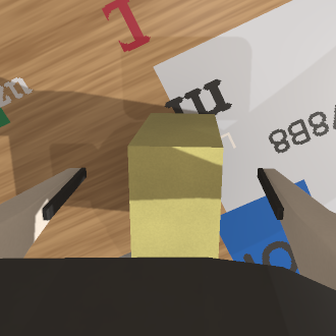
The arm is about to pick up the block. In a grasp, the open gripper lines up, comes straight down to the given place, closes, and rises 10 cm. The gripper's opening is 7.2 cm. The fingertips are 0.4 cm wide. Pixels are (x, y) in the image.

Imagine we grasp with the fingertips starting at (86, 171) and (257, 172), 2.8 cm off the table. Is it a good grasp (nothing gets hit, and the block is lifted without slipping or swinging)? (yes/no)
yes
